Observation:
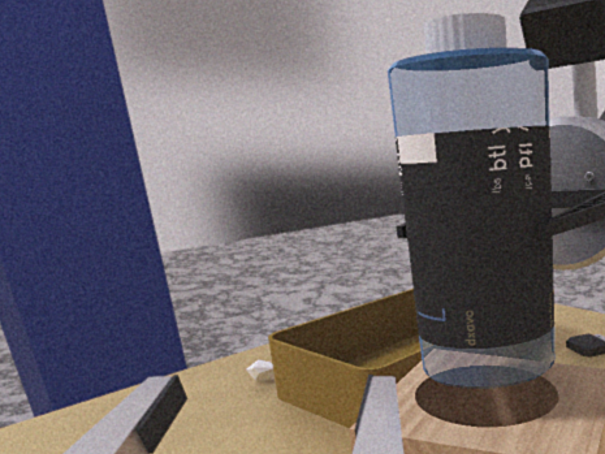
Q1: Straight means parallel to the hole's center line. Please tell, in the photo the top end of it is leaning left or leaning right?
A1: left
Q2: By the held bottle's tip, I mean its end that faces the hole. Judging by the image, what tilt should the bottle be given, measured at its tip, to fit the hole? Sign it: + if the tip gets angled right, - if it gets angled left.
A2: -5°
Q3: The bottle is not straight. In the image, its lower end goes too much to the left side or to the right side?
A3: right
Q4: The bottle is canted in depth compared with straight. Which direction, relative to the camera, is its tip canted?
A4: Toward the camera
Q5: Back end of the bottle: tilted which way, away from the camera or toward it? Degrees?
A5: Away from the camera, 2°
